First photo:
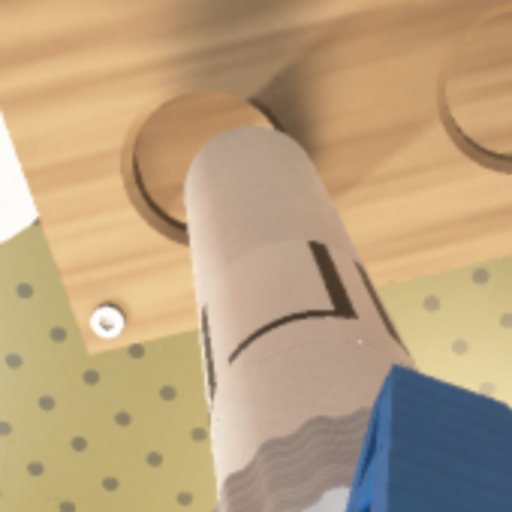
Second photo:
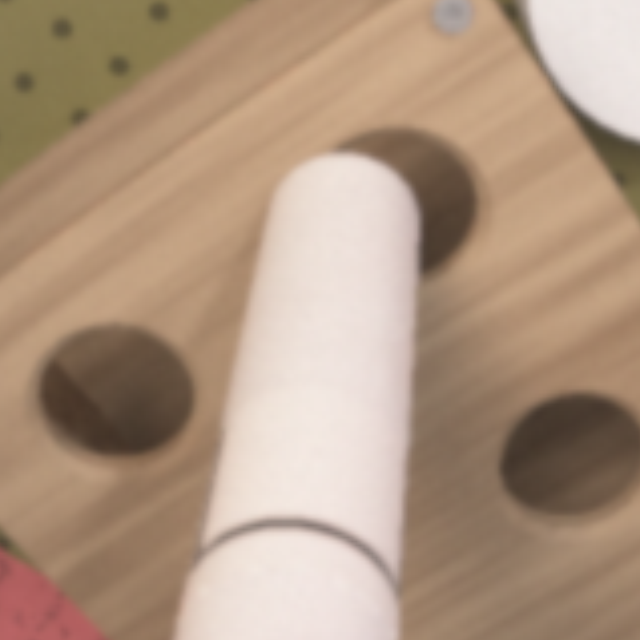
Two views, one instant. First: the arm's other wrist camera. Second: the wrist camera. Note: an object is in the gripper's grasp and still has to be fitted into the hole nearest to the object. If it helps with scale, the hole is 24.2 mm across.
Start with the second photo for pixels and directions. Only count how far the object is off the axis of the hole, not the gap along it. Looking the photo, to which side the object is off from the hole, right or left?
Left

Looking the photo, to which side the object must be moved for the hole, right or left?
Right

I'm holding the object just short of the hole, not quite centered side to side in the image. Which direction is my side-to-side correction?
Rightward.

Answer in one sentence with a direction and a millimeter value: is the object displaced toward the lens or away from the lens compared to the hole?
It is displaced 2.0 mm toward the lens.

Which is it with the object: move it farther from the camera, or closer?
Move it farther from the camera, 2.0 mm.

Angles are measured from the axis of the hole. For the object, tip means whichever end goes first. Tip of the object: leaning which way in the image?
Right

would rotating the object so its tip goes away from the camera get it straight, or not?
yes

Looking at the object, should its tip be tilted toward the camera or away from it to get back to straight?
away

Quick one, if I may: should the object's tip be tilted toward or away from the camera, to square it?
Away
